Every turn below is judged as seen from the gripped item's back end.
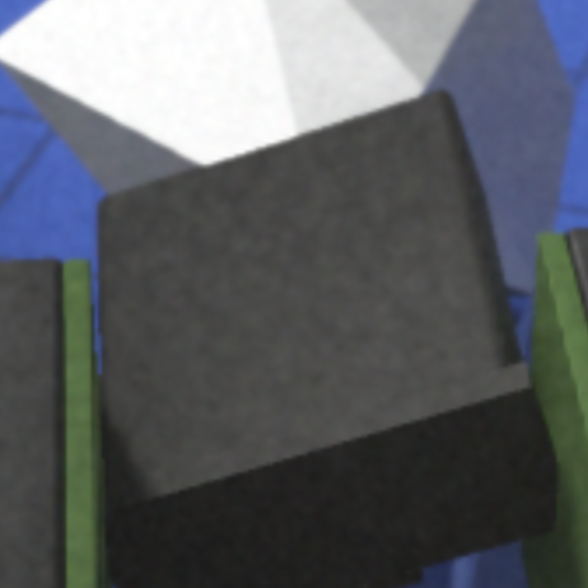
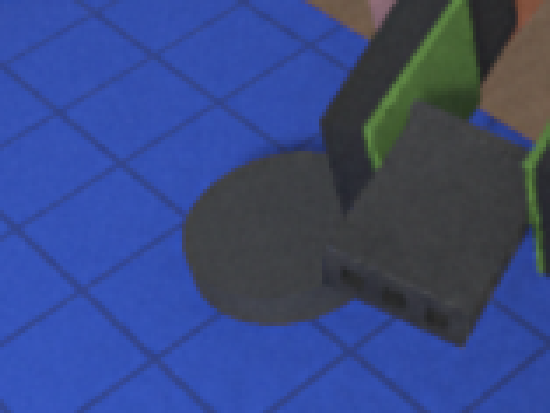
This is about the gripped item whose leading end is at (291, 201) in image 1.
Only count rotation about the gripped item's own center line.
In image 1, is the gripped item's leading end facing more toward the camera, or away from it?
Away
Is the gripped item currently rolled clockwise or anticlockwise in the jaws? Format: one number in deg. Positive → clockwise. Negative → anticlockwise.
-17
